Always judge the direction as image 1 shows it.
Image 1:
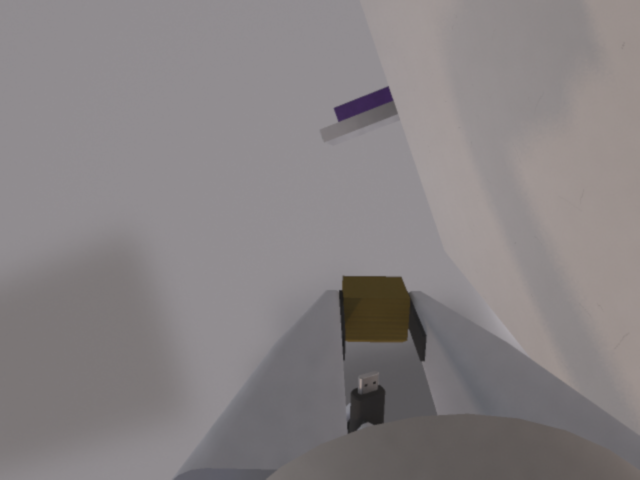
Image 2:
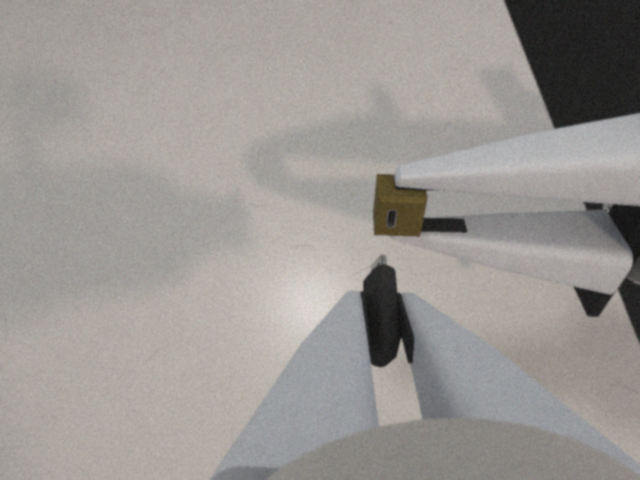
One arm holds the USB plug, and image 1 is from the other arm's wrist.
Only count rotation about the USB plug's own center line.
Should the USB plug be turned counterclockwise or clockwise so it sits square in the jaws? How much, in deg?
28° clockwise
